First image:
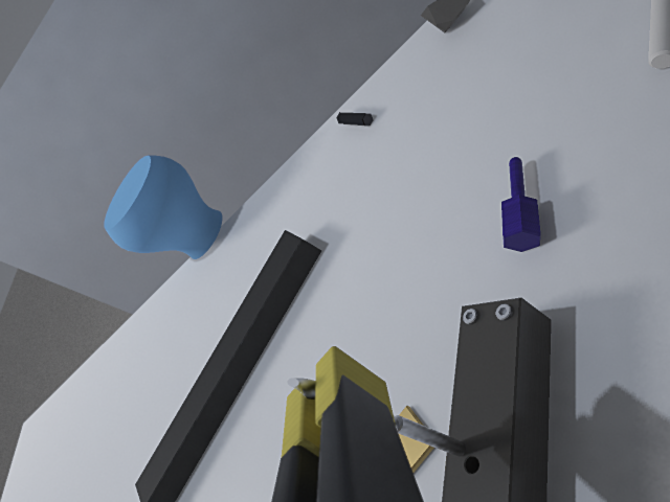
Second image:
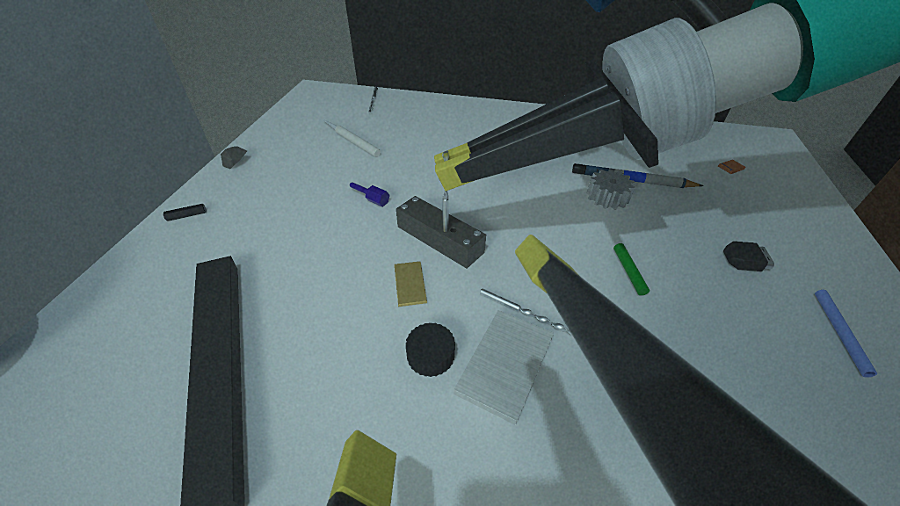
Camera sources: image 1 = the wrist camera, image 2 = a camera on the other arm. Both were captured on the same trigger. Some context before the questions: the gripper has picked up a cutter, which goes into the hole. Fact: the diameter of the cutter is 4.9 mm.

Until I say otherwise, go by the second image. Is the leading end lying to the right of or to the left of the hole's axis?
Left
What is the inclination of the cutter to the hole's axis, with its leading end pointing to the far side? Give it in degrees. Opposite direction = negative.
0.0
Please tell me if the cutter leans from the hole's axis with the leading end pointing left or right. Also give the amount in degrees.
0.0°
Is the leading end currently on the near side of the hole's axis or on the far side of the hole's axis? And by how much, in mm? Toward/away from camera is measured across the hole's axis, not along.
Near side, 0.8 mm
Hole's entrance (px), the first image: x=471, y=464
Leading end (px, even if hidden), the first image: x=460, y=448
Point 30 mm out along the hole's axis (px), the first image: x=413, y=442
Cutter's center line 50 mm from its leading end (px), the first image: x=356, y=407
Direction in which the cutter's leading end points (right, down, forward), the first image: [0.71, 0.43, 0.56]
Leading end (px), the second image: x=445, y=230
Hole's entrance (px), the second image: x=453, y=230
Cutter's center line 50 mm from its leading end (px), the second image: x=445, y=179
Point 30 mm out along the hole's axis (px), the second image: x=454, y=201
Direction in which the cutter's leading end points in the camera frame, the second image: [-0.01, 0.71, 0.71]
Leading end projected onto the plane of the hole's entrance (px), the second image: x=445, y=230
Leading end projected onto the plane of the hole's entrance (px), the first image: x=460, y=449
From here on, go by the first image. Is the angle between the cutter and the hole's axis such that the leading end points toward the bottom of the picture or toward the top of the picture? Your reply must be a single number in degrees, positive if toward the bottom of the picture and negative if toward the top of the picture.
0.0
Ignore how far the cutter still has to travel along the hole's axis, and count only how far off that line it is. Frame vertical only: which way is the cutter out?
Toward the top
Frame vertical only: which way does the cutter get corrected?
Toward the bottom
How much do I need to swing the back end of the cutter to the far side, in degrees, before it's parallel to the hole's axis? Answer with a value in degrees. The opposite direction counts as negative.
0.0
